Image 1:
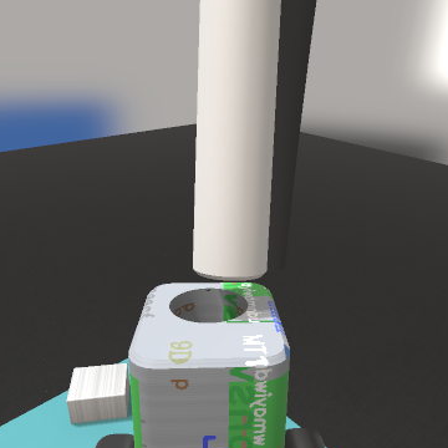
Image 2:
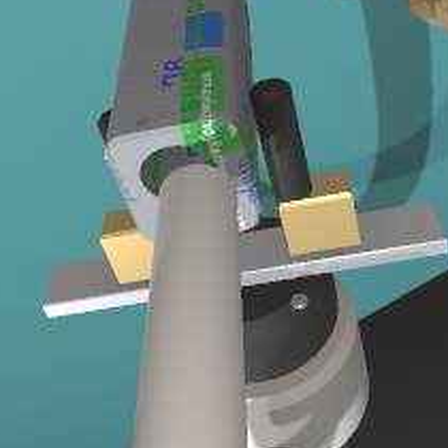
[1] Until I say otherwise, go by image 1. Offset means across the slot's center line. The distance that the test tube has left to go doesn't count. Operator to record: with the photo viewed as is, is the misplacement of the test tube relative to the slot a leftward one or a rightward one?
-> Rightward

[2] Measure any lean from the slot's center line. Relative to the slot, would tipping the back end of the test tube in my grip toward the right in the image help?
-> No

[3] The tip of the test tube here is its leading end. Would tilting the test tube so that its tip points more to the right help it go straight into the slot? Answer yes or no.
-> yes

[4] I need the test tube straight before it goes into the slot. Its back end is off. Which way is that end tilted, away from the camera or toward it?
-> Away from the camera.

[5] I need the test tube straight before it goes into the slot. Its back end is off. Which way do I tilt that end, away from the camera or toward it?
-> Toward the camera.
